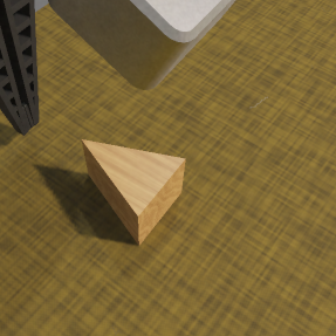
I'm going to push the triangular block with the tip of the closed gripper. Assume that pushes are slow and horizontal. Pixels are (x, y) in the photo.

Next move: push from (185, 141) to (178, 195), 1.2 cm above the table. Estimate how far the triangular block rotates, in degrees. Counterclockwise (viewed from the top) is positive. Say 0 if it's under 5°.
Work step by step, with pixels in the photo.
In the photo, it goes mostly down.
The center of mass is at (135, 187).
The push's line passes right of the center of mass.
Pushing down, right of the center of mass, turns it clockwise.
Answer: -38
